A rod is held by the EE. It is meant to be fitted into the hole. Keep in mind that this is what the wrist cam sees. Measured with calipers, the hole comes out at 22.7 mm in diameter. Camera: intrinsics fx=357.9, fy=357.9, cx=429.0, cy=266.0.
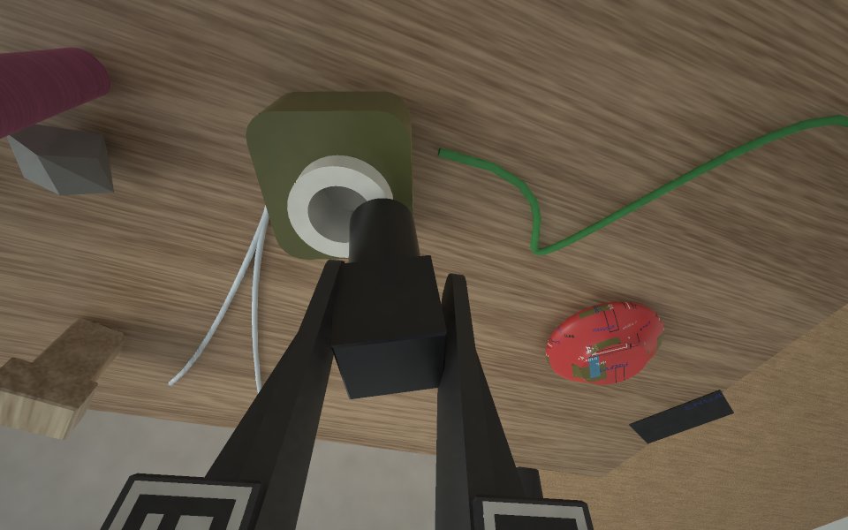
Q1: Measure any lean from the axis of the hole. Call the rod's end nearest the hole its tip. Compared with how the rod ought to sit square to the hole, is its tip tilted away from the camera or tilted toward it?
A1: Toward it
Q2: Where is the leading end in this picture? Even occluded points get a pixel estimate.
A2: [382, 221]
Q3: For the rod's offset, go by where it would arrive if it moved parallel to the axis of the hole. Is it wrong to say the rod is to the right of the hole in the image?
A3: No
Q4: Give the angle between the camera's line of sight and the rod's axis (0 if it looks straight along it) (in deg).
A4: 37 degrees
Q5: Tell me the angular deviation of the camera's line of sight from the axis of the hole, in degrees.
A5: 31 degrees
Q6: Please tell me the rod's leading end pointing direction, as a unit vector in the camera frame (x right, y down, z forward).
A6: [-0.14, -0.70, 0.70]
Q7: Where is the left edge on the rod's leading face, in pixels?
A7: [355, 217]
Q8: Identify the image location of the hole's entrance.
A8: [340, 216]
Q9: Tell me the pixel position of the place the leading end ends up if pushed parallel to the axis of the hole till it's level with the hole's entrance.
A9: [382, 219]
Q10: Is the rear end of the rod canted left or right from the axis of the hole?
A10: Right
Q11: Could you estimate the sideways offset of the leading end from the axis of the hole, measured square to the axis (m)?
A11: 0.0146 m
